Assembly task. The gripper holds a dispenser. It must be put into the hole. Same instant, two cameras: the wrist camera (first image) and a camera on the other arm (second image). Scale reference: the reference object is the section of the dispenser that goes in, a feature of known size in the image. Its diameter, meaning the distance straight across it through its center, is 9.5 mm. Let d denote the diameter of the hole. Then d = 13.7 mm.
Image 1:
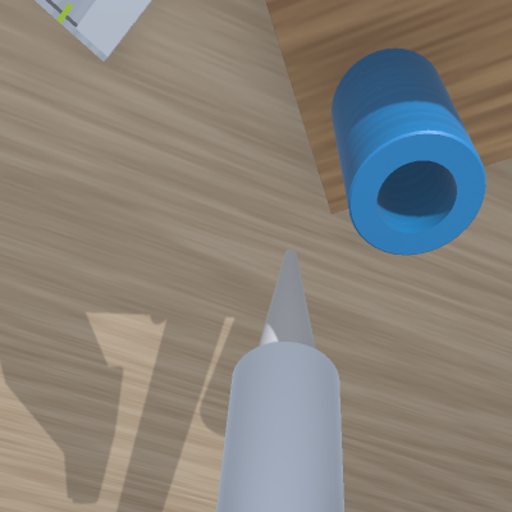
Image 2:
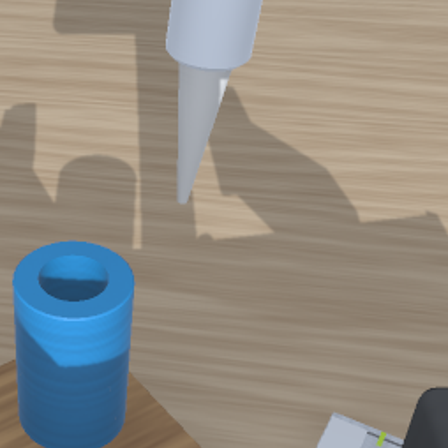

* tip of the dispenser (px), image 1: (290,254)
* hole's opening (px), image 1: (416,198)
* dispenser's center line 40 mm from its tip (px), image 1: (283,430)
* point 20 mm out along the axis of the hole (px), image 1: (437,262)
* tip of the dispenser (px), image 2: (182,201)
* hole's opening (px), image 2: (73,277)
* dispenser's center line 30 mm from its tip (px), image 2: (206,56)
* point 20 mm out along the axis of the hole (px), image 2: (74,192)
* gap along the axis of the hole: 0.0120 m
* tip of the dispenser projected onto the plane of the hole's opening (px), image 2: (176,250)
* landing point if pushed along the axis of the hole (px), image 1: (288,216)

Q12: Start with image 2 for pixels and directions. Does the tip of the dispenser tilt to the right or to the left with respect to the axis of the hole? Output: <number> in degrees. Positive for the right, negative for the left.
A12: -3

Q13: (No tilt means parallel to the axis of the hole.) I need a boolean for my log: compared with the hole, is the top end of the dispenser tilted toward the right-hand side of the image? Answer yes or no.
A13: yes

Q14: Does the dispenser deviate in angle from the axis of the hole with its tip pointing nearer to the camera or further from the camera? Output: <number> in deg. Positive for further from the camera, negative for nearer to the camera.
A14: -1

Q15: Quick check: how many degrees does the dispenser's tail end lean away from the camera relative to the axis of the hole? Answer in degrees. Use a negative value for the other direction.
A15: 1

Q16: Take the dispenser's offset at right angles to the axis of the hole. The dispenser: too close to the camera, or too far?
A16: Too far

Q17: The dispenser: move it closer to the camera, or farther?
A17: Closer
